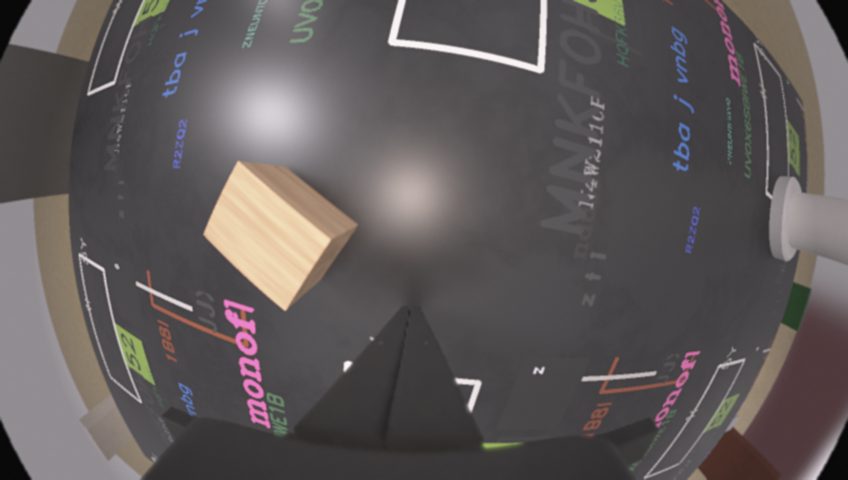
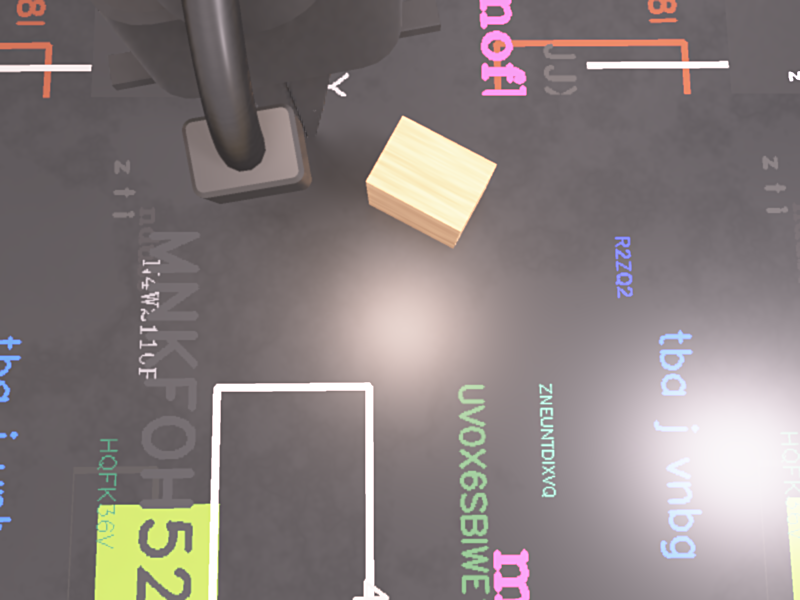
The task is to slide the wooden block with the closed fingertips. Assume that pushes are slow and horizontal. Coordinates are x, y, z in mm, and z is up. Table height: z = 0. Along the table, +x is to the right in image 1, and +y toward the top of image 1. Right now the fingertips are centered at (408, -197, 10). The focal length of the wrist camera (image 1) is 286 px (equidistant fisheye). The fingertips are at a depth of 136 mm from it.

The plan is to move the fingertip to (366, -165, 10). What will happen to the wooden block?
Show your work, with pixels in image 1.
The push goes from (411, 315) to (322, 249).
In image 1, it goes mostly left.
The center of mass is at (282, 229). Projected to the push's height, it's at (293, 226).
The push's line passes through the center of mass.
Pushing left, through the center of mass, slides it with almost no turn.
Answer: It slides along with almost no turn.
